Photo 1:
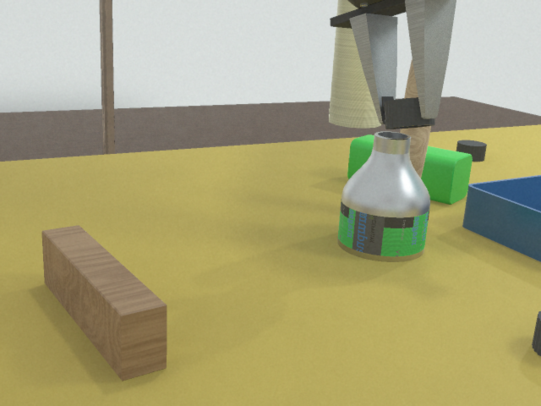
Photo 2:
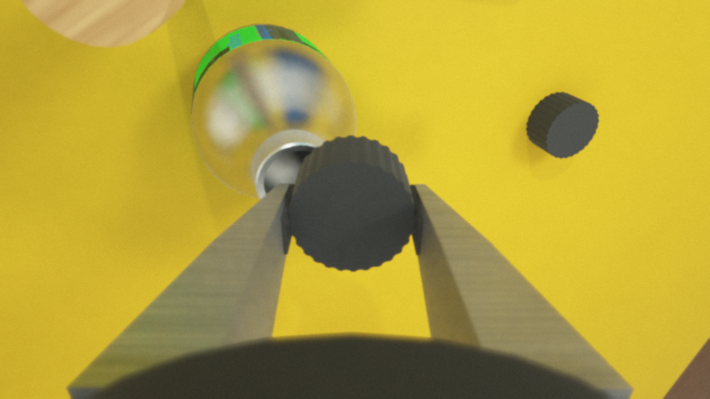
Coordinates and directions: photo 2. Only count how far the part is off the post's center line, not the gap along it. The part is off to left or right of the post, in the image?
Right

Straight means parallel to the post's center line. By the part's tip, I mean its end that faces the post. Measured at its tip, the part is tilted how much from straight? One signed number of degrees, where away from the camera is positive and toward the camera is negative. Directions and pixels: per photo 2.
+9°

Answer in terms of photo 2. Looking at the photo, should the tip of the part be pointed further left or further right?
It should be pointed further left.
